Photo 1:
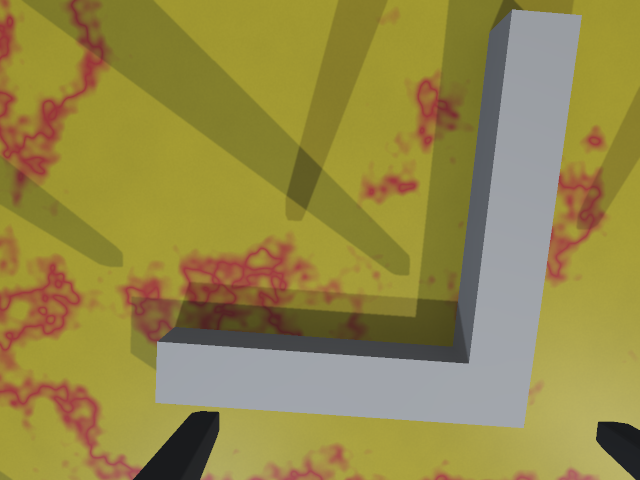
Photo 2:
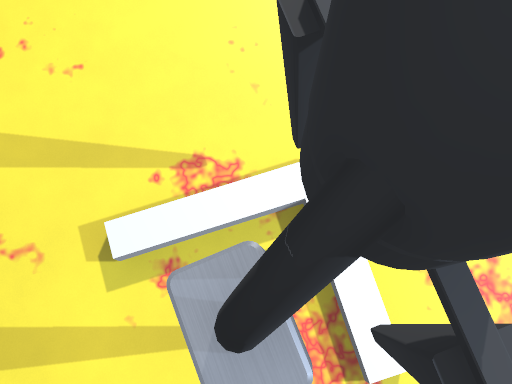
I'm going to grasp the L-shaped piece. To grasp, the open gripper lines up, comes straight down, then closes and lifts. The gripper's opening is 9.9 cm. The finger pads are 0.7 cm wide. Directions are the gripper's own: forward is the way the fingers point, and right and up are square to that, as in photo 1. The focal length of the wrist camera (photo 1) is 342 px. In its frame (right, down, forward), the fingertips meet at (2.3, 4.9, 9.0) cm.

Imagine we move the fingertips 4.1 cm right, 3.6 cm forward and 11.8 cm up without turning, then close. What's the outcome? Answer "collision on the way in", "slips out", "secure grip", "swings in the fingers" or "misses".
secure grip

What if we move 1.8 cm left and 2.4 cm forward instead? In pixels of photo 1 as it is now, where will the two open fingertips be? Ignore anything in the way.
(184, 375) and (484, 383)

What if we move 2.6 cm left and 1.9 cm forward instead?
(154, 381) and (468, 389)

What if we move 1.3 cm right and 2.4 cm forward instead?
(278, 376) and (575, 384)
